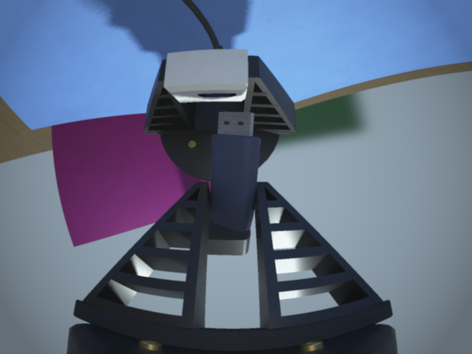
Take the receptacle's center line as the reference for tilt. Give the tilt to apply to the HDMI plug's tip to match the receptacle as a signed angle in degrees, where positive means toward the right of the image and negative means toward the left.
-3°
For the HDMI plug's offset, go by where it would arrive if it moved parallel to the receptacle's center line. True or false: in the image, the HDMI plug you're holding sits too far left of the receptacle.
False
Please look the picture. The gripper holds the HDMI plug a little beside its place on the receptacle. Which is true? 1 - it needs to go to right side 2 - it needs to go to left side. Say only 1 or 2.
2
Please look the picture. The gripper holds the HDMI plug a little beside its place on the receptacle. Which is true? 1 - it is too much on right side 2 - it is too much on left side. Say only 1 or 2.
1
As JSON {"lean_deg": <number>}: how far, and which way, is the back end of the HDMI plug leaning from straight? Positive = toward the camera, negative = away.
{"lean_deg": -8}
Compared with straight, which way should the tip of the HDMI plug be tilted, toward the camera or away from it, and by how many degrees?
Away from the camera, 8°
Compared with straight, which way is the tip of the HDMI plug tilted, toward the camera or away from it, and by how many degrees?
Toward the camera, 8°
